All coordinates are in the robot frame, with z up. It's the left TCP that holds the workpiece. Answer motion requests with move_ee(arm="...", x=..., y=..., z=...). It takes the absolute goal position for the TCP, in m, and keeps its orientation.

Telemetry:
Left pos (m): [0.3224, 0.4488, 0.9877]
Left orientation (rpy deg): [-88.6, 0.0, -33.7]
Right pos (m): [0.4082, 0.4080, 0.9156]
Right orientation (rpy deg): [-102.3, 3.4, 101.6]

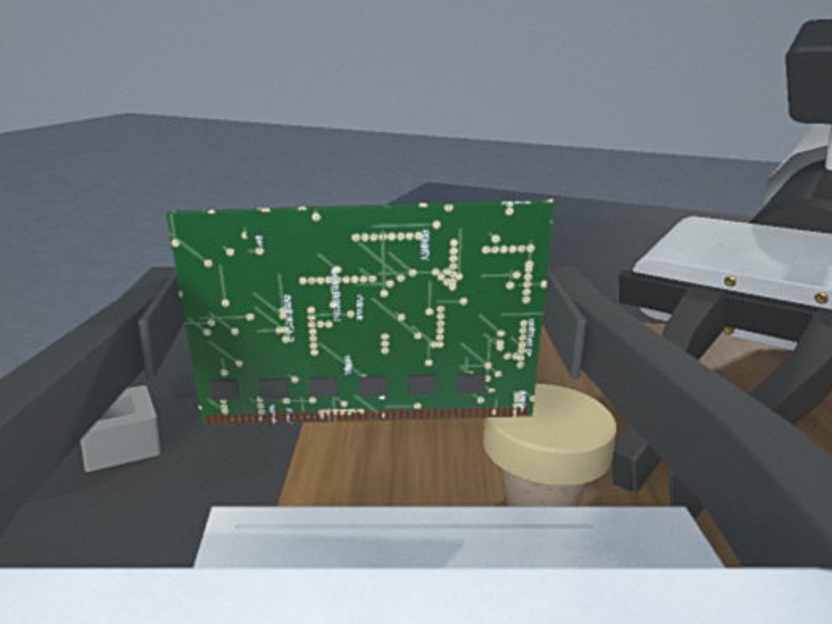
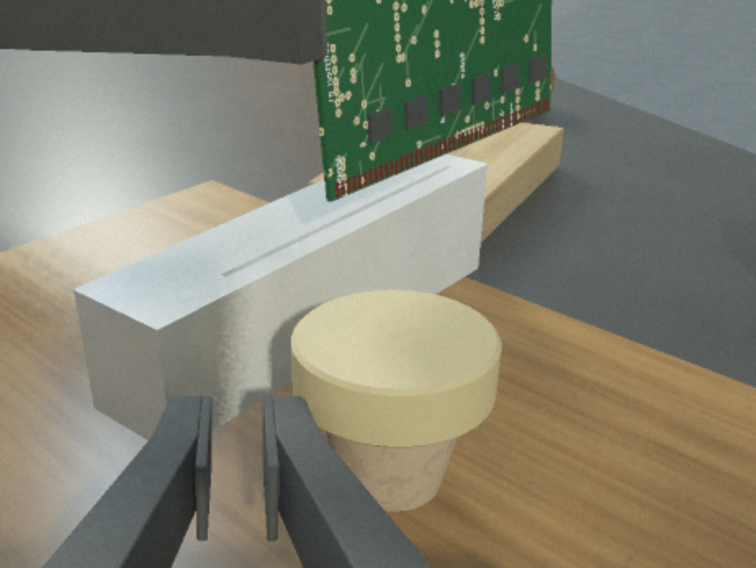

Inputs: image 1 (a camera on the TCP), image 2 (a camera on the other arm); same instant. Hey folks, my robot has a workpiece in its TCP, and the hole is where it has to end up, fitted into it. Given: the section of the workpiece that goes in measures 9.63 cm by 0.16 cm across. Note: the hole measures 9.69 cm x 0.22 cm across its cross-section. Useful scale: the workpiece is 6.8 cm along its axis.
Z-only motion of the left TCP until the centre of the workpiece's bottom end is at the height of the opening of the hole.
move_ee(arm="left", x=0.3224, y=0.4488, z=0.9688)
